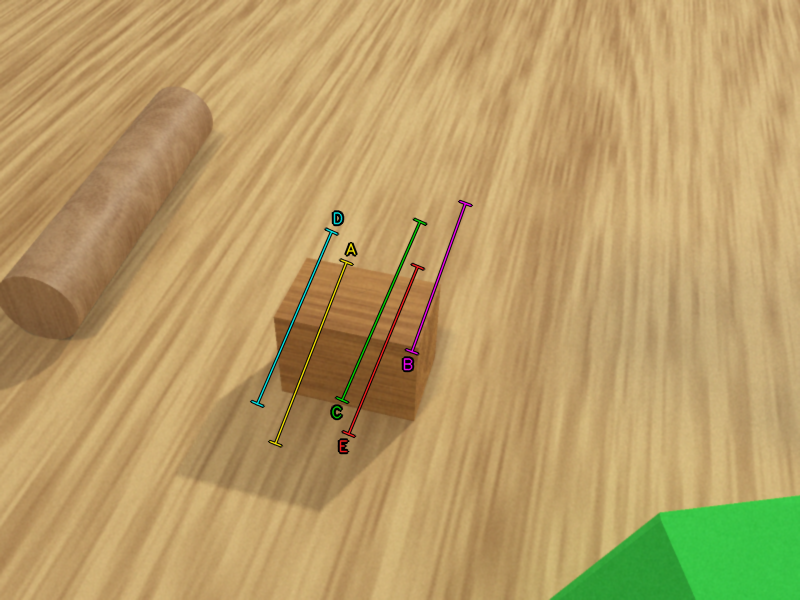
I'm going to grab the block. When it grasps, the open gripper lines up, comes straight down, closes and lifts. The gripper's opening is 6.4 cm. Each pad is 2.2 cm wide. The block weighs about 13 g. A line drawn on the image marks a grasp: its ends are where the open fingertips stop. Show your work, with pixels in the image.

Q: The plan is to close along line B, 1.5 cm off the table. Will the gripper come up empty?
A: Open fingertips: (411, 351) and (465, 203)
Way in: a finger hits the block at (370, 311).
Answer: Yes
